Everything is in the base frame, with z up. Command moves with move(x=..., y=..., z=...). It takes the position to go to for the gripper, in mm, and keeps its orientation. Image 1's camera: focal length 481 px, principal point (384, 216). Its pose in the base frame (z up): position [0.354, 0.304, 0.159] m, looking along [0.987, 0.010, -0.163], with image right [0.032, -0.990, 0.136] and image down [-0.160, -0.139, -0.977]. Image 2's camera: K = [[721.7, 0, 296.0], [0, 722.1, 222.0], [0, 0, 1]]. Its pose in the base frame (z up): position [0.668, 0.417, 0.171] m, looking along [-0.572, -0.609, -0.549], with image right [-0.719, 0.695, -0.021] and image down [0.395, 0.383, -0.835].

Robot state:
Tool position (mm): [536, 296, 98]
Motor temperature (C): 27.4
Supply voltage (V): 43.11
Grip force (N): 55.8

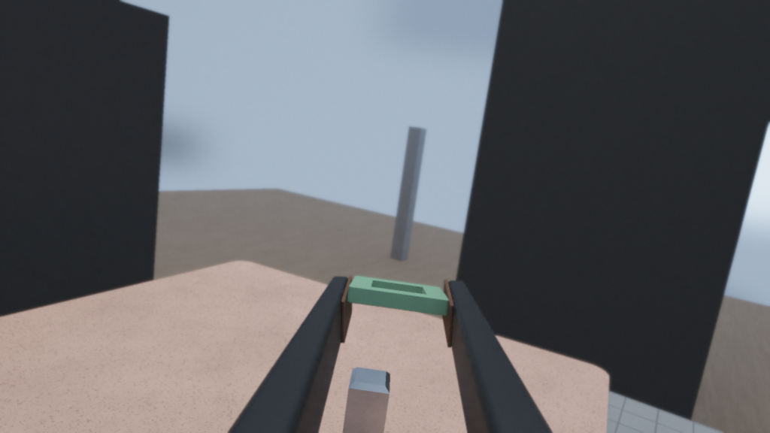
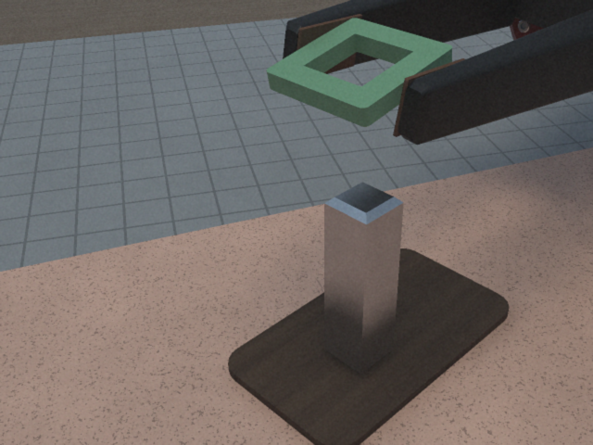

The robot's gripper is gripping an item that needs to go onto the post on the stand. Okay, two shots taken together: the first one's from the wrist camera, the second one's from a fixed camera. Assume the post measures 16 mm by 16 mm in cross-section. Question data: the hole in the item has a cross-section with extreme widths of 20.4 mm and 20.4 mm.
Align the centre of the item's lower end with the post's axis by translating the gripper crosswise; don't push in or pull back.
move(x=539, y=302, z=98)
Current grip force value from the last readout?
55.8 N
